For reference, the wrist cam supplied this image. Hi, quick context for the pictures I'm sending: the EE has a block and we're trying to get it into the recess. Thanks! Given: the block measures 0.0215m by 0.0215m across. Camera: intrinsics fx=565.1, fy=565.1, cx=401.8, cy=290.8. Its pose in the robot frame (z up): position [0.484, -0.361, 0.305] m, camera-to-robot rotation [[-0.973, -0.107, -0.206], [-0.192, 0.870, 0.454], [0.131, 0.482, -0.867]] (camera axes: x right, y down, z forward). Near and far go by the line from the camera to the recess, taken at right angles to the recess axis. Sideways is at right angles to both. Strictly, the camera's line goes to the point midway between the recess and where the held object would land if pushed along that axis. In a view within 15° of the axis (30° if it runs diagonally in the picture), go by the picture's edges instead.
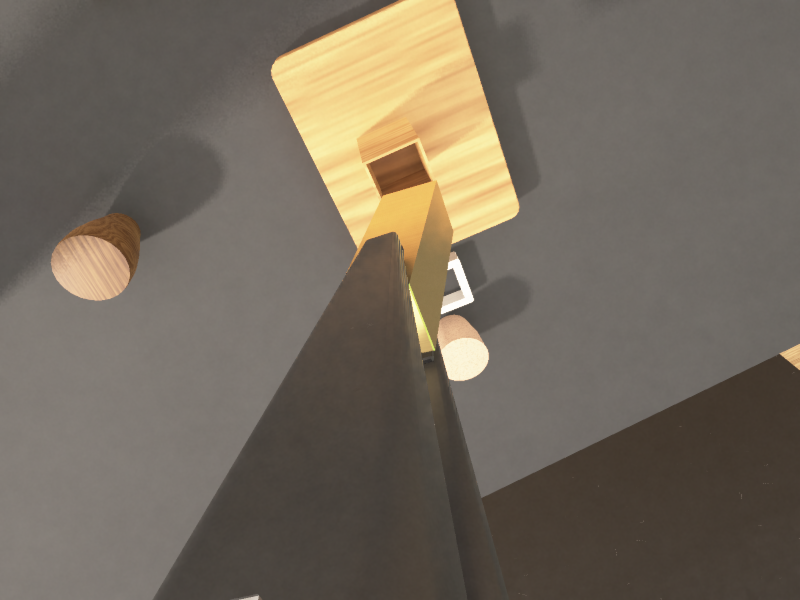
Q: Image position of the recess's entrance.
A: (402,177)
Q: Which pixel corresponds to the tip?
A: (418,213)
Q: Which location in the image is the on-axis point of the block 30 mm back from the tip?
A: (408,247)
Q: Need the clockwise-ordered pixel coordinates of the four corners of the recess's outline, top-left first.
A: (365,164), (417,141), (437,190), (387,212)
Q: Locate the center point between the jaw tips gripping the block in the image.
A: (402,287)
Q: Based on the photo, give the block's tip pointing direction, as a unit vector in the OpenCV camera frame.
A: [0.14, -0.51, 0.85]
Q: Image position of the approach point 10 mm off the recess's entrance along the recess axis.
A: (405,185)
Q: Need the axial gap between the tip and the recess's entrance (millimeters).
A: 44.6 mm
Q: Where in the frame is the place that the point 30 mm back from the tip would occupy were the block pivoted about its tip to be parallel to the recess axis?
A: (432,245)
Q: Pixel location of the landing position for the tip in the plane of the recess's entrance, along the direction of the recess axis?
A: (403,177)
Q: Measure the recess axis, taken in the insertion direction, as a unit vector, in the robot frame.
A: [0.00, 0.00, -1.00]
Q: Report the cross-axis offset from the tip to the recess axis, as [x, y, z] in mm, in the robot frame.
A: [0.4, 0.3, 0.0]
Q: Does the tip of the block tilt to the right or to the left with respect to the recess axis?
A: right
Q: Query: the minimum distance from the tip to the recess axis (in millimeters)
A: 0.5 mm
